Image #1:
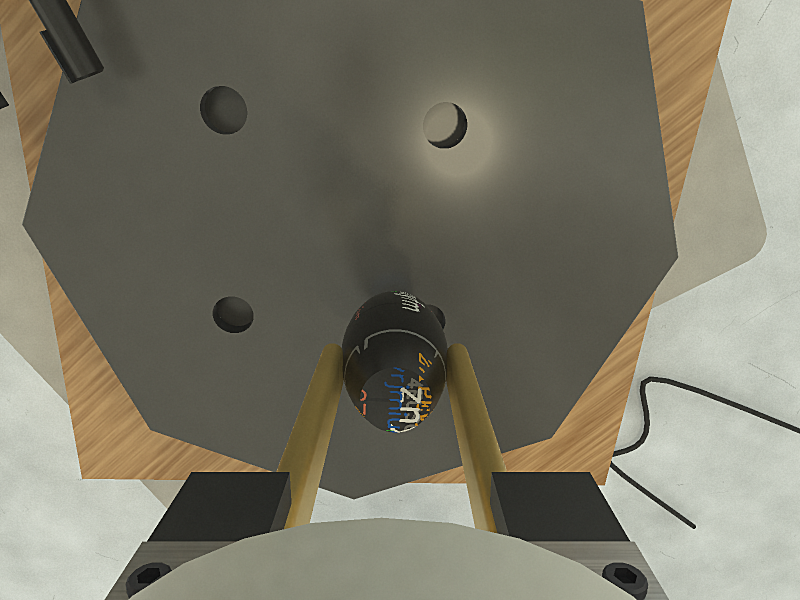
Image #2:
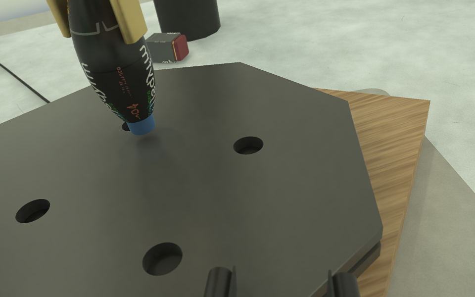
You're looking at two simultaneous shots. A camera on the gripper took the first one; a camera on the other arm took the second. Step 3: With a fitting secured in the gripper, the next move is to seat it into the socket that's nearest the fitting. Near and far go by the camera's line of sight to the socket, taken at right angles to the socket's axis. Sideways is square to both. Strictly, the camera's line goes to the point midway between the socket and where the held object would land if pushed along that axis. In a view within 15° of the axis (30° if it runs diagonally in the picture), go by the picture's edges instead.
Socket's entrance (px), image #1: [426, 322]
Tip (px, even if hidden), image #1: [393, 309]
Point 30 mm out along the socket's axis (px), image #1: [434, 355]
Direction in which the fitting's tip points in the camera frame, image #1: [-0.02, -0.28, 0.96]
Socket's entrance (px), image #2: [134, 123]
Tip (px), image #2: [143, 126]
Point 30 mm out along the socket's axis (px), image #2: [119, 81]
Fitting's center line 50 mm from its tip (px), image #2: [113, 52]
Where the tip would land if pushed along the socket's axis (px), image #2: [145, 134]
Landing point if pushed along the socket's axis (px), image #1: [392, 304]
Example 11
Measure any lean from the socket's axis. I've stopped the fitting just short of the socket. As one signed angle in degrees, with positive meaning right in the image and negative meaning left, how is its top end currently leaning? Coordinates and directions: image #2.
-2.5°
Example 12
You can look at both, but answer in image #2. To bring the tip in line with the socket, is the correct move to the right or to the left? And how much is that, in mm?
Left, 4.1 mm
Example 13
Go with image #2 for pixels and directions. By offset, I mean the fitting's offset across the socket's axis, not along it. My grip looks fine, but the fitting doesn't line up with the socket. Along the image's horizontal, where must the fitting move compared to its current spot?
To the left of it.
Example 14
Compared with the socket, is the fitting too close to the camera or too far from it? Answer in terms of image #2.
Too close
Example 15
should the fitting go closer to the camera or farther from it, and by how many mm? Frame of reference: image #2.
farther from the camera, 16.0 mm
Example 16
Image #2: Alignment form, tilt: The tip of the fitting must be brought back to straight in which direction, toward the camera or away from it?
The tip must be brought back 6.4° toward the camera.
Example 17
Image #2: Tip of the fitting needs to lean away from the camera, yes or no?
No
